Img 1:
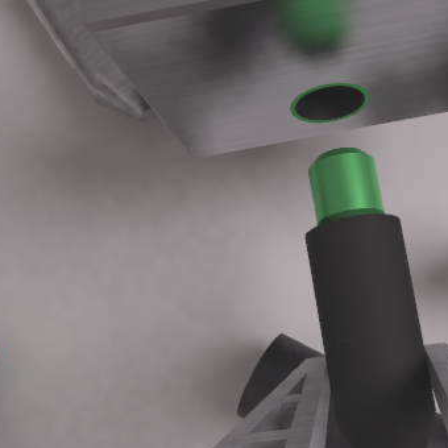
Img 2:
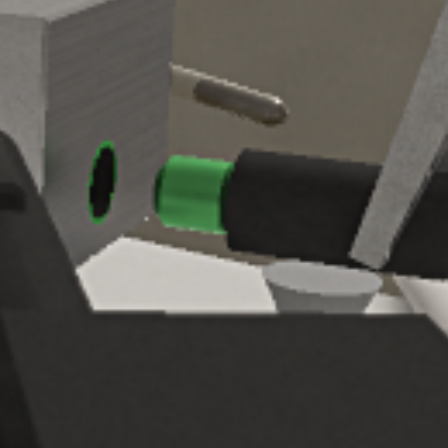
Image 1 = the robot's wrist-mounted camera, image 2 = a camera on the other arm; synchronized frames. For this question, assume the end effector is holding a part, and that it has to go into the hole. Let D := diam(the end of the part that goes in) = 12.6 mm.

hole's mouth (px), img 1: [330, 104]
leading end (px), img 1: [339, 157]
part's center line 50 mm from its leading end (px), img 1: [387, 425]
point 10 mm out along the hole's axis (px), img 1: [339, 154]
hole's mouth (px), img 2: [102, 182]
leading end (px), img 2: [160, 189]
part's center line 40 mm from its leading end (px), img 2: [395, 220]
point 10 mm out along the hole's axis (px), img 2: [156, 189]
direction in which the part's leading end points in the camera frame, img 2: [-0.88, -0.12, 0.46]
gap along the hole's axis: 10.7 mm
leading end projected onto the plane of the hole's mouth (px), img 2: [102, 181]
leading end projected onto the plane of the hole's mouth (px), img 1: [330, 103]
